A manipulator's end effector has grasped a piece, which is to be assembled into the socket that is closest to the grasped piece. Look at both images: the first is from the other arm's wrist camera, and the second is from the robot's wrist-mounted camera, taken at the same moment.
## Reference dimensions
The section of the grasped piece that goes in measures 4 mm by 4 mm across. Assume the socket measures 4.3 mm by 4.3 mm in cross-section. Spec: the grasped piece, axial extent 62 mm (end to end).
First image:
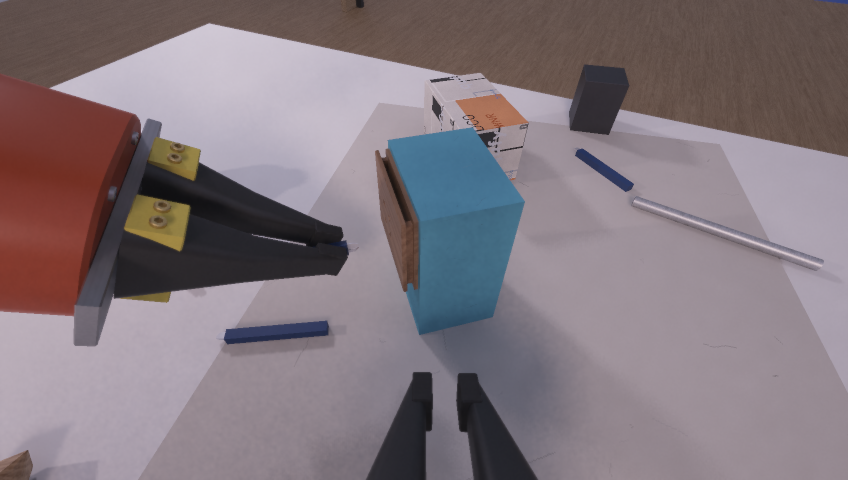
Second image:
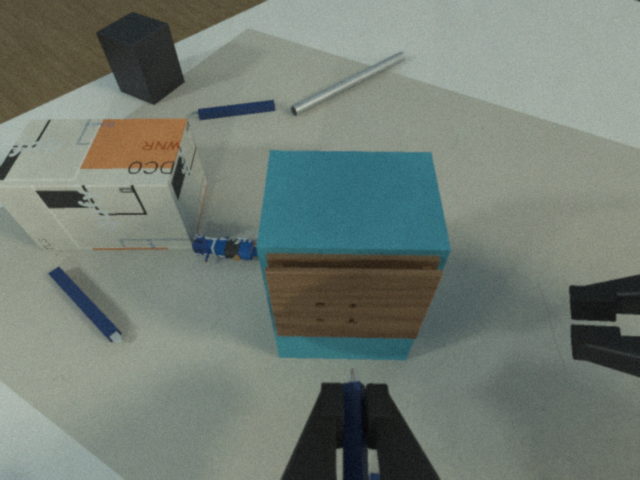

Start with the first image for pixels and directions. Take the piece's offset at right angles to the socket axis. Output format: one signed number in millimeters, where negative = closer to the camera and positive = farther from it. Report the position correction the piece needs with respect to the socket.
-1.7

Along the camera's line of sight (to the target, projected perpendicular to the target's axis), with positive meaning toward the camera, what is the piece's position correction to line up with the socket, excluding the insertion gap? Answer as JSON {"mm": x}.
{"mm": 1.7}

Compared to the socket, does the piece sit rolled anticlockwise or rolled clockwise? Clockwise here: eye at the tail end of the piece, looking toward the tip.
Anticlockwise

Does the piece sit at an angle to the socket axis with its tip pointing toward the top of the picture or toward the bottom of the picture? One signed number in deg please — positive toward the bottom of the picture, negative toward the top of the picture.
0
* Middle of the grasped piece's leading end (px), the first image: (358, 245)
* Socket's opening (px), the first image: (390, 234)
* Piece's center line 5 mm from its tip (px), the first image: (348, 247)
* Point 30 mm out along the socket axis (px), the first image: (331, 245)
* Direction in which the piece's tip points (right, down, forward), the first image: [0.97, -0.20, 0.17]
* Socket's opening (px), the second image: (351, 321)
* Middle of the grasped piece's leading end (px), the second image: (353, 368)
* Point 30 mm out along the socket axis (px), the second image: (353, 404)
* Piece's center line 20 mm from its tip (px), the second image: (354, 429)
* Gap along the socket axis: 17.0 mm
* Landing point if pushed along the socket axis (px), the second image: (352, 324)
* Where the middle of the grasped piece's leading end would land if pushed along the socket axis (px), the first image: (390, 239)
